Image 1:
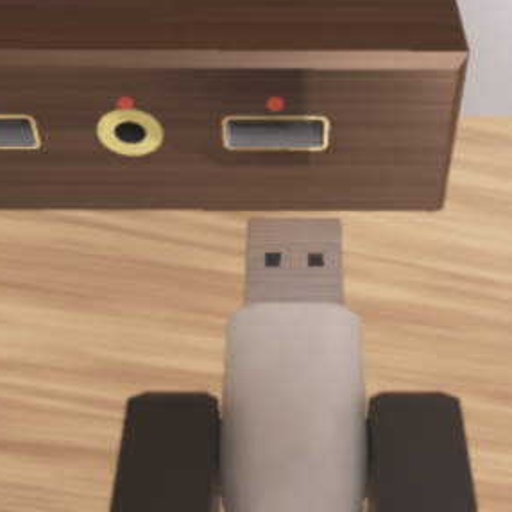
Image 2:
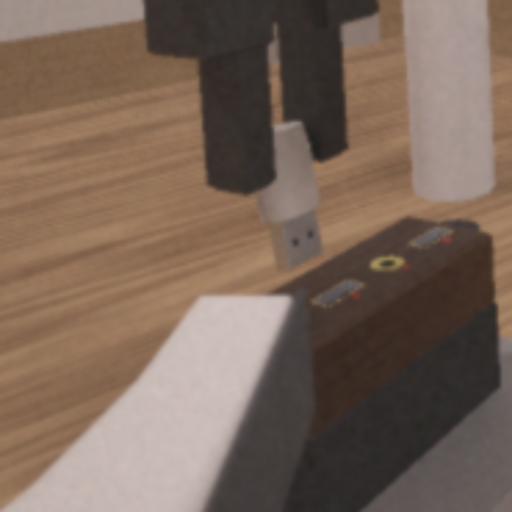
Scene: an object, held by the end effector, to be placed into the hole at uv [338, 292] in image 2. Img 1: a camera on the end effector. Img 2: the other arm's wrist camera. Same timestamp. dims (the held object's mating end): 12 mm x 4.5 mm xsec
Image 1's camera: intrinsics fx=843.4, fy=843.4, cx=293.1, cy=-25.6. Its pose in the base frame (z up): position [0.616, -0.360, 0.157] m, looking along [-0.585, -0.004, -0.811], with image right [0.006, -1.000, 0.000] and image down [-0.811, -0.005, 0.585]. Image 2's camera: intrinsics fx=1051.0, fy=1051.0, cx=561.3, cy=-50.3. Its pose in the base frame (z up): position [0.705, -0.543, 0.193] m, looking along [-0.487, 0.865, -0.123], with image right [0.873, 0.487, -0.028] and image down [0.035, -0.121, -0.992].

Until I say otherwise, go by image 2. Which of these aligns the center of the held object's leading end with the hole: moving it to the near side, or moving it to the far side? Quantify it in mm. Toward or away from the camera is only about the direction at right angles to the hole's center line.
Near side, 4.5 mm

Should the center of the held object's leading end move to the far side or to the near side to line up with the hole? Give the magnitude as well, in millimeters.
Near side, 4.5 mm

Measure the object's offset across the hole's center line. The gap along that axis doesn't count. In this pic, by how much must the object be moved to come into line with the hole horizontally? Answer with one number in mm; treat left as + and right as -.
-8.5 mm

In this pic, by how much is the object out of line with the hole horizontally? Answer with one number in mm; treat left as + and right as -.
+8.5 mm

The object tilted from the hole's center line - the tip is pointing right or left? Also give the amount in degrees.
Right, 7 deg

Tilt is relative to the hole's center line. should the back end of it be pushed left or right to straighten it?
right

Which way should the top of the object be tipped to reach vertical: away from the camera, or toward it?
toward
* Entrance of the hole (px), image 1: (275, 133)
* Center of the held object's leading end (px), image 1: (294, 225)
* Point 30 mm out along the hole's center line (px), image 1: (270, 351)
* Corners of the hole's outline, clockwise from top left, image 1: (225, 118), (325, 119), (323, 147), (227, 147)
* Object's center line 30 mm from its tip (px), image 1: (293, 490)
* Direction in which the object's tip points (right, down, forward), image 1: [0.00, -0.72, 0.70]
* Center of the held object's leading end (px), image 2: (300, 260)
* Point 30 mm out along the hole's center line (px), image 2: (331, 174)
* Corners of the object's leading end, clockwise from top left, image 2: (276, 270), (310, 251), (324, 251), (290, 270)
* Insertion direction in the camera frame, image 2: [0.03, 0.99, 0.12]
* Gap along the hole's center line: 7.4 mm
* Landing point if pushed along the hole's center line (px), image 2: (302, 289)
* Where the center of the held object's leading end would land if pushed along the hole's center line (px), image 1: (294, 180)

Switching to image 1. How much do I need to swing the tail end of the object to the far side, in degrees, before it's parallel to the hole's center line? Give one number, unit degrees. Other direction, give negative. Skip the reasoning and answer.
-10

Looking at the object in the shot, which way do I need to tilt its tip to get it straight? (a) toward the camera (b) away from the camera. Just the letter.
b
